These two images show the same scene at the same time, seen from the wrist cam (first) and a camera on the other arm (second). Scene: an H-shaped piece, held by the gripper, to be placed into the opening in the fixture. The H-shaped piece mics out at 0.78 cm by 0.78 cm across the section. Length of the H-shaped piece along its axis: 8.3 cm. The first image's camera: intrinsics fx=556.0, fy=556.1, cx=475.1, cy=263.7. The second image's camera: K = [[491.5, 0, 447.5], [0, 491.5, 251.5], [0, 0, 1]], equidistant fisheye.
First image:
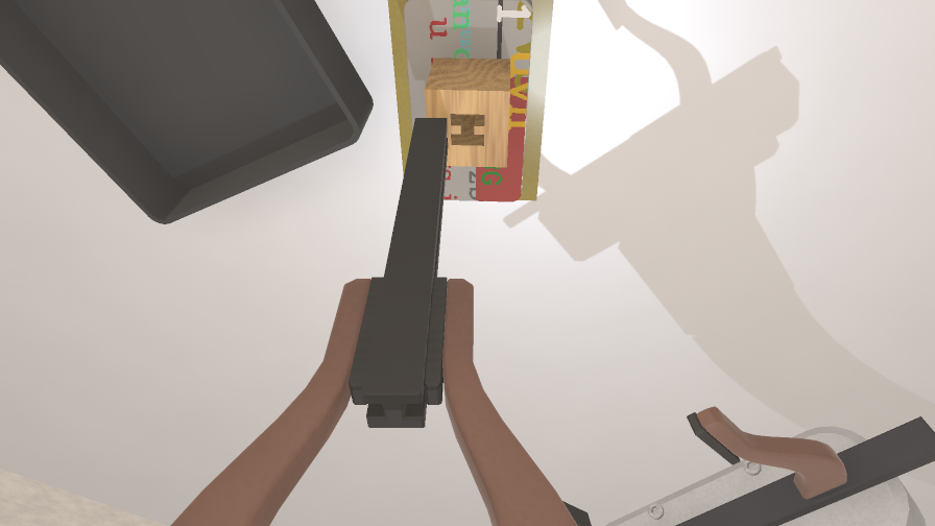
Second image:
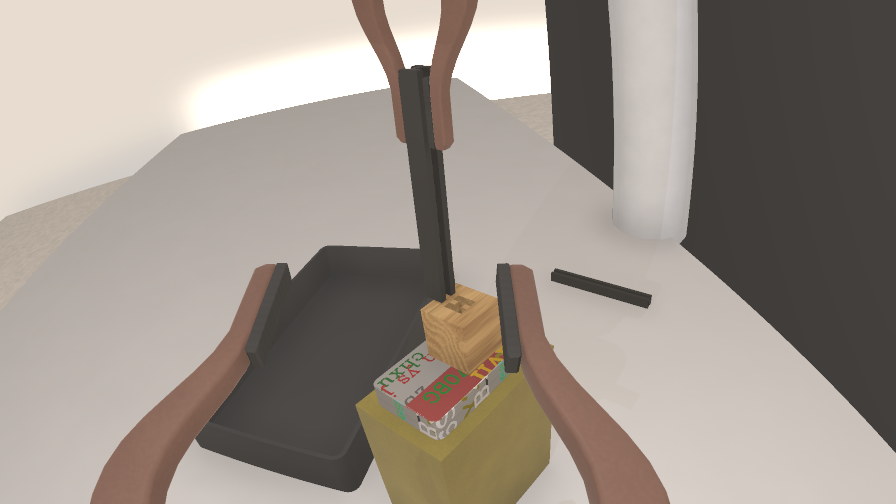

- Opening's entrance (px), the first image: (467, 130)
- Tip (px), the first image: (432, 132)
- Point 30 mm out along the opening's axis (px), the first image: (459, 194)
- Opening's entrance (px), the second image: (459, 304)
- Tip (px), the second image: (440, 295)
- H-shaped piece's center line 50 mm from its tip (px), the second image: (427, 169)
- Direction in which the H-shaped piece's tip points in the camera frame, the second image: [0.08, 0.85, 0.52]
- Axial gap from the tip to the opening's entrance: 0.9 mm
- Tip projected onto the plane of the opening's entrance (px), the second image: (441, 297)
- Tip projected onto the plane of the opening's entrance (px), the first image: (432, 130)

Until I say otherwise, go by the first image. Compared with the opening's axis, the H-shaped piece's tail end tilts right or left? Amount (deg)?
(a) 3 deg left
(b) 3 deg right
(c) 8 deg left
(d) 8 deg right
b

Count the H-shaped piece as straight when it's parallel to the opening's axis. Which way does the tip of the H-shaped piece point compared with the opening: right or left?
Left

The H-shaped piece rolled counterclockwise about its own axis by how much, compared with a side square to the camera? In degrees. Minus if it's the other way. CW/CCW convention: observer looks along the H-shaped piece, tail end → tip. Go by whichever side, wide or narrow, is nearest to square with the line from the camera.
10

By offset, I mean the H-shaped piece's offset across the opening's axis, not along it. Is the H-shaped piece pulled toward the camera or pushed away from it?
pushed

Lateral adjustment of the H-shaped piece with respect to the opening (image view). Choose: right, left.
Right

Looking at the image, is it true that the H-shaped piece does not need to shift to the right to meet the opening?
No

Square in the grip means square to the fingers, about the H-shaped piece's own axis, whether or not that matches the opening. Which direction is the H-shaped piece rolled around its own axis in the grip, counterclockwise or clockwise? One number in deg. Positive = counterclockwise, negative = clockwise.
0

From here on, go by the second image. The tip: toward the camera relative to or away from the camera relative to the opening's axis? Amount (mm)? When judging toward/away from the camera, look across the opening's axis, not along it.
Away, 6.0 mm

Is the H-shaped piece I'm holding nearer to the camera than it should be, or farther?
It's farther than it should be.
